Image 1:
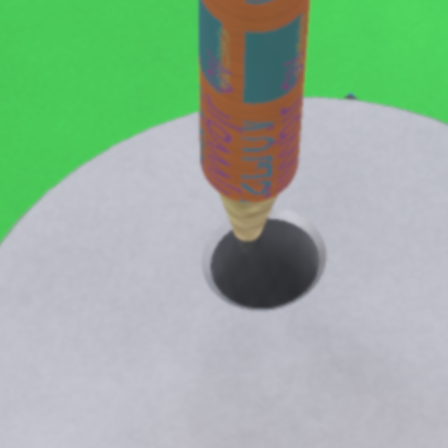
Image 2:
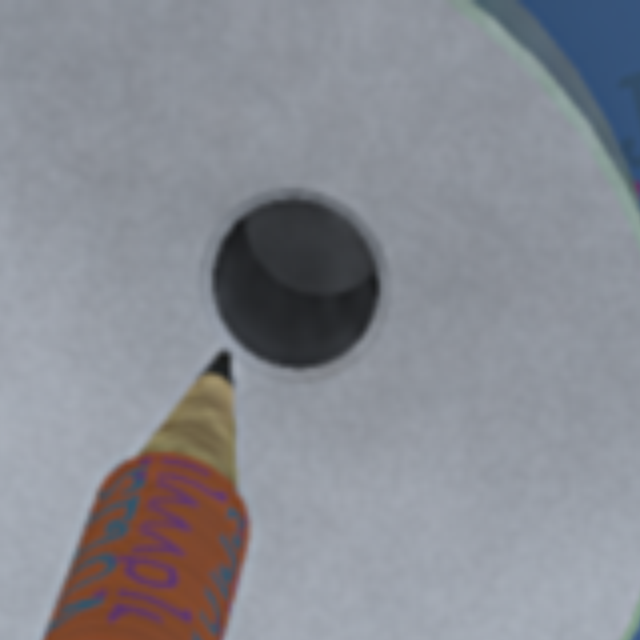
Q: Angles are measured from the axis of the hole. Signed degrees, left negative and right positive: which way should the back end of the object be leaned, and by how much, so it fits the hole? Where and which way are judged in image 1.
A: -5.2°
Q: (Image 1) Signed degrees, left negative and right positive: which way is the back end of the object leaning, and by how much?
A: +5.2°
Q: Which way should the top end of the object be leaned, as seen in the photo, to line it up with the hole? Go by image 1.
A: Left
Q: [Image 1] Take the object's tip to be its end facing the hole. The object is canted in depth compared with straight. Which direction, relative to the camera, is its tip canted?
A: Away from the camera
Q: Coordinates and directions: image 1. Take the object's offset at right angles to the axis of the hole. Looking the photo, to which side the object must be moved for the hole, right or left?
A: Right
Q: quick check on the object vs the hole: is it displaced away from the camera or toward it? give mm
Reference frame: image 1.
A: toward the camera, 4.7 mm
